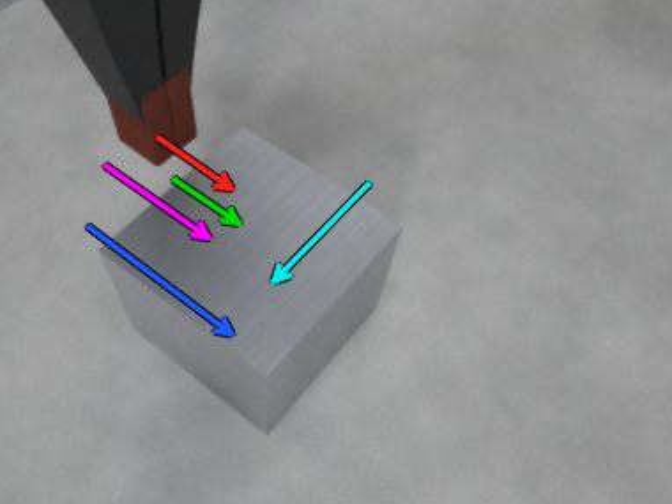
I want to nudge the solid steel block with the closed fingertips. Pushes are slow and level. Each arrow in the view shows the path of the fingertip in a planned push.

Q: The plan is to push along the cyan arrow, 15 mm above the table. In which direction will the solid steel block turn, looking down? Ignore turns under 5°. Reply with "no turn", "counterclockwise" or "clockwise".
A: no turn
